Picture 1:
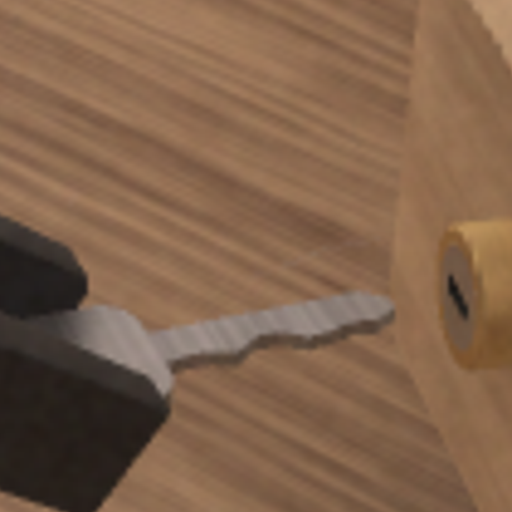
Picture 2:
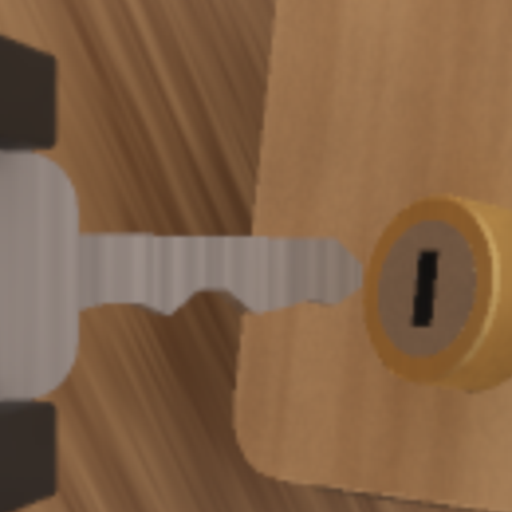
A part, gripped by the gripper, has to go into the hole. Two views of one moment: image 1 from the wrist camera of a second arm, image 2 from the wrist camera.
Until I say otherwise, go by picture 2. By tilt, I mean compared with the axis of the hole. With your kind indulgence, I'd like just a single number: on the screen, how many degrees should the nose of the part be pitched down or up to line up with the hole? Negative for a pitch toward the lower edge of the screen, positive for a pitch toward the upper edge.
-8°
